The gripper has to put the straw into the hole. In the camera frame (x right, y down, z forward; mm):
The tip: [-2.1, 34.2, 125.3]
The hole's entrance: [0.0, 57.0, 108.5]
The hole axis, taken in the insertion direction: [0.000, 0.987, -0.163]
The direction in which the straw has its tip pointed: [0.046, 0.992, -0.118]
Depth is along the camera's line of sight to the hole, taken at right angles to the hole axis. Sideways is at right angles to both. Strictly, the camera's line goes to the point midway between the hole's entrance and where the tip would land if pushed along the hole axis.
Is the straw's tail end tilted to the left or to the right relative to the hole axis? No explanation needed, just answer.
Left
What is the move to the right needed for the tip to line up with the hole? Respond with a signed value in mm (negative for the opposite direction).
2.0
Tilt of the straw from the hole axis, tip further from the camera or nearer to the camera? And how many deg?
Further, 3 degrees
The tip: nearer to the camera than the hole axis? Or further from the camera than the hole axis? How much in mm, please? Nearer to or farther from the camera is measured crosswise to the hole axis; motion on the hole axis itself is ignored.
Further, 12.9 mm
